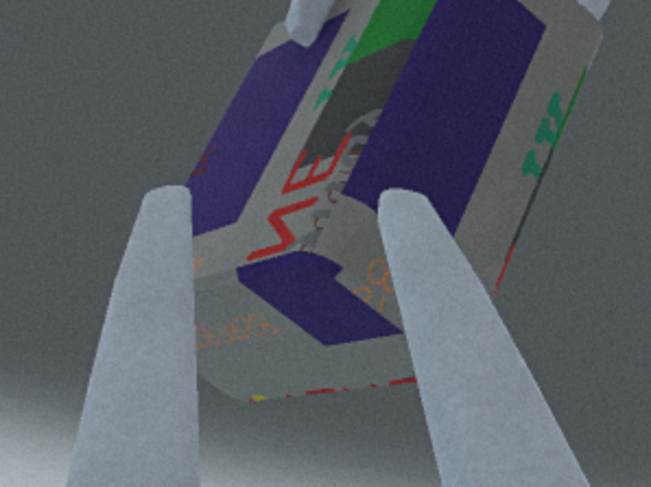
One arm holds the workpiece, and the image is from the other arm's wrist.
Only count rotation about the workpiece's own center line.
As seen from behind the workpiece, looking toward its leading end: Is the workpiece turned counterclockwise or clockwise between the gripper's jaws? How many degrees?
14 deg counterclockwise
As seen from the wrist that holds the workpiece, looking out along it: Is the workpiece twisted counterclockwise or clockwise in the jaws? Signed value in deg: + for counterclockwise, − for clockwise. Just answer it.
14
